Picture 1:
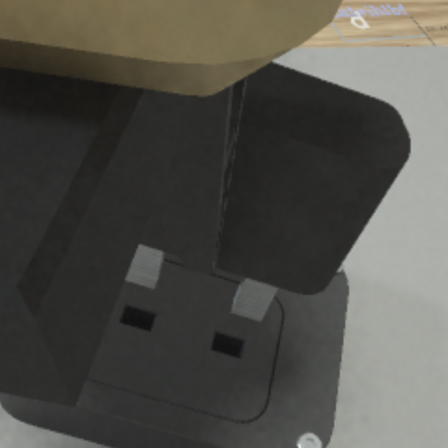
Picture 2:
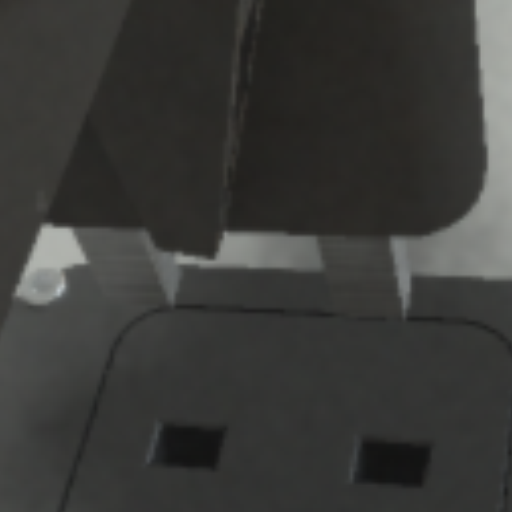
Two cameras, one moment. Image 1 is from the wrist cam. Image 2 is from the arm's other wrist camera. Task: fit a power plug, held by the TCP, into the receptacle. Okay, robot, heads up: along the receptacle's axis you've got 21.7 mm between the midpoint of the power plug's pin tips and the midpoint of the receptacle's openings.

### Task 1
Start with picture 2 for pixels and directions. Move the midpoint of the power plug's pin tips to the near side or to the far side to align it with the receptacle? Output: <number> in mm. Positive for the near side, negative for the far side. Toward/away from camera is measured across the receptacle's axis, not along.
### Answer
3
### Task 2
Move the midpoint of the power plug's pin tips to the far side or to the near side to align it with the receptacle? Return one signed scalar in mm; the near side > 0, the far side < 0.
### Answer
3
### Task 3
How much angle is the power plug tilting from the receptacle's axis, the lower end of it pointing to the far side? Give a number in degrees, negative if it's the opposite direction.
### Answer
1.9
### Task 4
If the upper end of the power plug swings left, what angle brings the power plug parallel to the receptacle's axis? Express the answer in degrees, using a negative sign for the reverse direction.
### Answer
-1.0
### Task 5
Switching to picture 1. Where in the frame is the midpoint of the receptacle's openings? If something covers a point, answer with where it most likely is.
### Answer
(184, 331)
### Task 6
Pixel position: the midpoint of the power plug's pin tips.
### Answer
(194, 294)
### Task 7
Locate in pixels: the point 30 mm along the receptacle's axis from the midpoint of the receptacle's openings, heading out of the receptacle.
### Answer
(208, 256)
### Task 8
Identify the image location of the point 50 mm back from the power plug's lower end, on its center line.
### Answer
(263, 84)
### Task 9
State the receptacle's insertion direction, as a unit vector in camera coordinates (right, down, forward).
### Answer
[-0.24, 0.53, 0.82]
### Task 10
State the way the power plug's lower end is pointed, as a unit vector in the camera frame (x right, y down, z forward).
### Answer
[-0.25, 0.56, 0.79]
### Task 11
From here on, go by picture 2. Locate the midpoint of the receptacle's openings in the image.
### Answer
(286, 452)
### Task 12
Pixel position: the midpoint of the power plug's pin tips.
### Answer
(257, 296)
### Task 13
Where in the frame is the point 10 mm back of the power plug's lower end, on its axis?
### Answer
(235, 229)
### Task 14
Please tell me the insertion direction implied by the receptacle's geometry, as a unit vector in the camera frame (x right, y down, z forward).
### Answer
[0.17, 0.60, 0.78]
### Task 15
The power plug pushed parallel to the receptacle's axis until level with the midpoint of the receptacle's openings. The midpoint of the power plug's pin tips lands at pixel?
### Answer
(296, 421)
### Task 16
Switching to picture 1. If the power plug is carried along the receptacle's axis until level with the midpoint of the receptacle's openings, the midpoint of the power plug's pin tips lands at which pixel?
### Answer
(178, 344)
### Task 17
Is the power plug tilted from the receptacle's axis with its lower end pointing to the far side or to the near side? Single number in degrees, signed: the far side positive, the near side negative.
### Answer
-2.1
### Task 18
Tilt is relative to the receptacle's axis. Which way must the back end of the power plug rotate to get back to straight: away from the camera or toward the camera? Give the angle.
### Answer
Toward the camera, 2.1°
